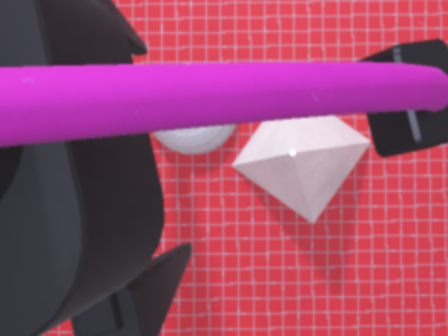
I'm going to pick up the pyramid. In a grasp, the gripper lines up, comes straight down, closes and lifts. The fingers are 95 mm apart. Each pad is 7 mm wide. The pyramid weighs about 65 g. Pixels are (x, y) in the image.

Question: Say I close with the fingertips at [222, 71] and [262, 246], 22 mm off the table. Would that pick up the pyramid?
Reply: No.
